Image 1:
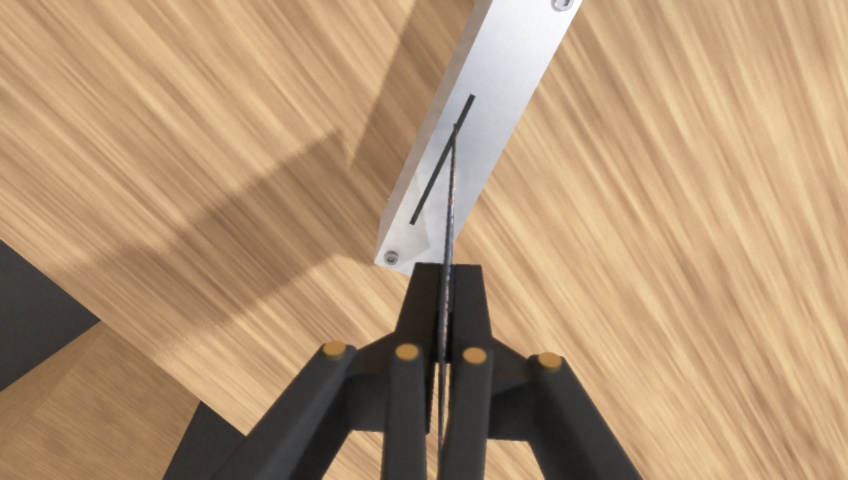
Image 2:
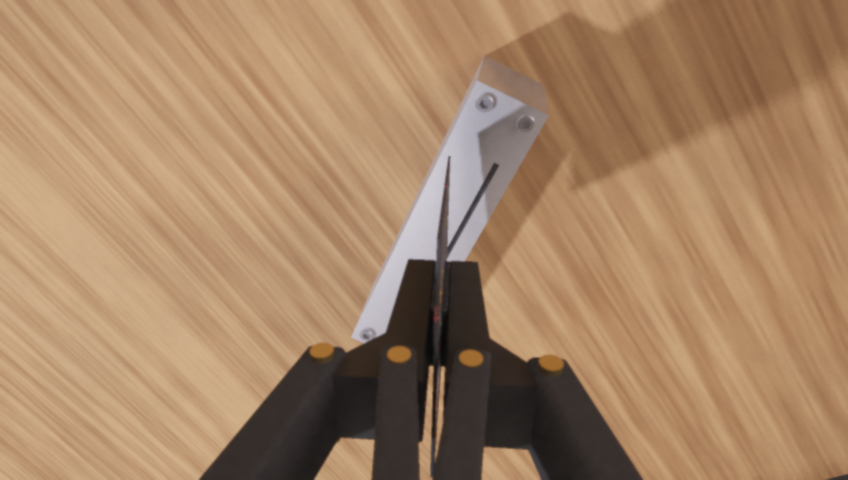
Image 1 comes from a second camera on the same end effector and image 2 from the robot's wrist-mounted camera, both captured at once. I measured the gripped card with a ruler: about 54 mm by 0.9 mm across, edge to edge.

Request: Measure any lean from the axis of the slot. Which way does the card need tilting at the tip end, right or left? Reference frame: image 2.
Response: Right

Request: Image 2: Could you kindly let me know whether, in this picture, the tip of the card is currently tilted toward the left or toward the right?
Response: The tip is tilted toward the left.

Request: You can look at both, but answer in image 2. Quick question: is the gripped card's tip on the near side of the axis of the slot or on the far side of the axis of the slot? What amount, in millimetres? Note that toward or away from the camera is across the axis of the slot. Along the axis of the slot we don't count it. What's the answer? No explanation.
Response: 4.2 mm to the near side

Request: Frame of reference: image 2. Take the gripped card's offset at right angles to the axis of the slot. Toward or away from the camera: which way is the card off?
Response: Toward the camera

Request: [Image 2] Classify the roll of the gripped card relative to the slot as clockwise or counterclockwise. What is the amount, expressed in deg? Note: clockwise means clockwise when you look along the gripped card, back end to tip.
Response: 24° counterclockwise

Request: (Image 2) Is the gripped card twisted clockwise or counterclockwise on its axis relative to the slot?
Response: counterclockwise

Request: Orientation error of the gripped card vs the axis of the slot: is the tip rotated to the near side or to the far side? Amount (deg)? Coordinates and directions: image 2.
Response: 11° to the far side

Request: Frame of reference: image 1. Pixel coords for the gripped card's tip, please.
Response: (453, 193)

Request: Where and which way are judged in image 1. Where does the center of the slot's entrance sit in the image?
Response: (440, 163)

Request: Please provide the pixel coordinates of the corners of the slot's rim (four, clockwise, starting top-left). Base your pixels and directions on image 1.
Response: (469, 94), (475, 96), (414, 225), (409, 223)

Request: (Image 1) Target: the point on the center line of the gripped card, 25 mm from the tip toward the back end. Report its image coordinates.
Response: (450, 239)

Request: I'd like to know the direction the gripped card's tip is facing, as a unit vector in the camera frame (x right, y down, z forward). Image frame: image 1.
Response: [0.08, -0.63, 0.77]

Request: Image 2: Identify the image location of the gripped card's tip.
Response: (446, 234)

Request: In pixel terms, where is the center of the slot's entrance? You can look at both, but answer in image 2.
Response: (462, 225)

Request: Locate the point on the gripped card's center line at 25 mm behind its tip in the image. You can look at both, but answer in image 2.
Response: (444, 259)

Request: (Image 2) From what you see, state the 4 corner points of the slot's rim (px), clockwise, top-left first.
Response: (493, 162), (499, 165), (434, 281), (429, 279)

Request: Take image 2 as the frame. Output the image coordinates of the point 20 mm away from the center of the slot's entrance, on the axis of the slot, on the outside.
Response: (457, 252)

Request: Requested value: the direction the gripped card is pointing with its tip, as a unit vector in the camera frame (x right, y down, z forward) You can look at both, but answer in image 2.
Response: [0.08, -0.31, 0.95]

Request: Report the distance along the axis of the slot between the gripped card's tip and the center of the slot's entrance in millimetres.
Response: 16.4 mm

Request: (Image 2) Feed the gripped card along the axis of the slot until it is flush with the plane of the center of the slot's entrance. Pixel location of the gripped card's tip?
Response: (451, 213)

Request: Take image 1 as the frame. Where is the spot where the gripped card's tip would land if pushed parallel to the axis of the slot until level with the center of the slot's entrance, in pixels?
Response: (451, 176)

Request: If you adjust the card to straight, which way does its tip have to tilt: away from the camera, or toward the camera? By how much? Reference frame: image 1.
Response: Away from the camera, 10 degrees

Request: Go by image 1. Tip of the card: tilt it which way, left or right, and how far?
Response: 6° to the left

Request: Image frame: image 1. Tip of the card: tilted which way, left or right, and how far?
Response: 6° to the right
